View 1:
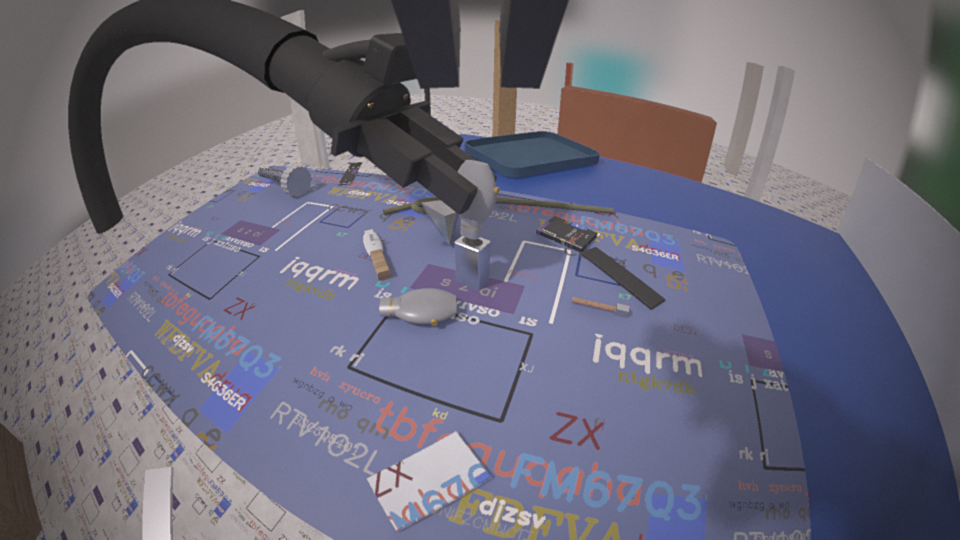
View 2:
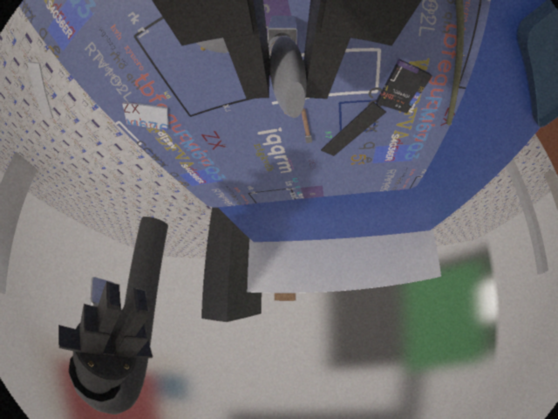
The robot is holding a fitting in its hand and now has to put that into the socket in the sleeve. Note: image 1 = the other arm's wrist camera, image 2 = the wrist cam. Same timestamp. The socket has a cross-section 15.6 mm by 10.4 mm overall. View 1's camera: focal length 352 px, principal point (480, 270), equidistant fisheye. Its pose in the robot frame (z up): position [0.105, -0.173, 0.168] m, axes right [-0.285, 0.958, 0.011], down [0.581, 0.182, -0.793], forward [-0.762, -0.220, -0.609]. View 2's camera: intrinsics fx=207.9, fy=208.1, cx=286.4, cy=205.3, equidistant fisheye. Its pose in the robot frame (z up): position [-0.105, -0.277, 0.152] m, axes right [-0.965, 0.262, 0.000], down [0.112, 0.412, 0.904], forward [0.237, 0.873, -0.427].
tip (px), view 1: (470, 235)
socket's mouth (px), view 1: (472, 241)
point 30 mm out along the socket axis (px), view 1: (472, 202)
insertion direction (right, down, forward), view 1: [-0.01, 0.79, 0.61]
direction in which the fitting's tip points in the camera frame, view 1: [-0.10, 0.86, 0.51]
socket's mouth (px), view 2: (282, 45)
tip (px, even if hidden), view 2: (278, 47)
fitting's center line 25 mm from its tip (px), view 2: (284, 67)
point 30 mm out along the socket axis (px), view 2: (281, 67)
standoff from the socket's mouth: 5.7 mm
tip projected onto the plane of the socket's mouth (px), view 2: (278, 44)
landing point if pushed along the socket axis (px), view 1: (470, 242)

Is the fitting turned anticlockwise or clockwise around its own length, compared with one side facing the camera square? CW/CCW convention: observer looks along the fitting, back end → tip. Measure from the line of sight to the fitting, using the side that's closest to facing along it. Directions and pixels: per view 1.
clockwise

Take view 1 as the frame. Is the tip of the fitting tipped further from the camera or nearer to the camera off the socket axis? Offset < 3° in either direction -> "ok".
nearer

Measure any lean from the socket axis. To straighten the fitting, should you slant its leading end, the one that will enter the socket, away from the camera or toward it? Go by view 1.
away

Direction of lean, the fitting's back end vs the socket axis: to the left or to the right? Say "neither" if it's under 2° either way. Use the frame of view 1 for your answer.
right

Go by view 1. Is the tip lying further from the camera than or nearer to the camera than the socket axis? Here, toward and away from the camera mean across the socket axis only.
nearer

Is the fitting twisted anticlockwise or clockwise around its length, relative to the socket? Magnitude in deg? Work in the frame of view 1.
1° anticlockwise
